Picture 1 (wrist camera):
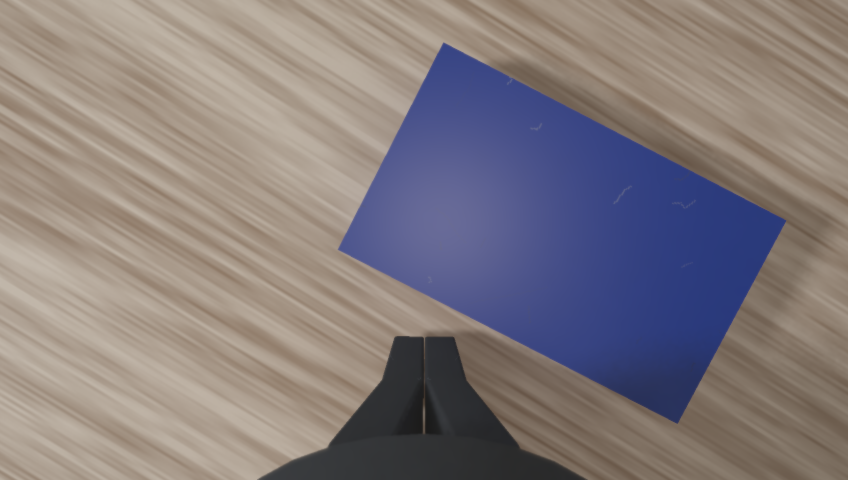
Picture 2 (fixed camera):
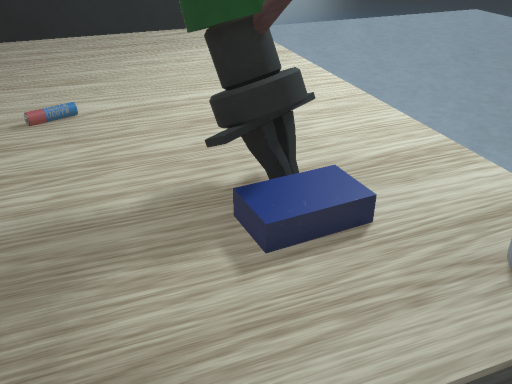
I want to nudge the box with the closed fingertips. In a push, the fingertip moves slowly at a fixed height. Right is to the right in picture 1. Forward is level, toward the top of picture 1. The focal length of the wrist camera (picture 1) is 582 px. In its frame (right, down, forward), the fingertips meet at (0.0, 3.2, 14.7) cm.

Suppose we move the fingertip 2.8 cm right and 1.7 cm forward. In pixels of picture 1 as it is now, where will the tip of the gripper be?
(536, 299)

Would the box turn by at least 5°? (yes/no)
yes
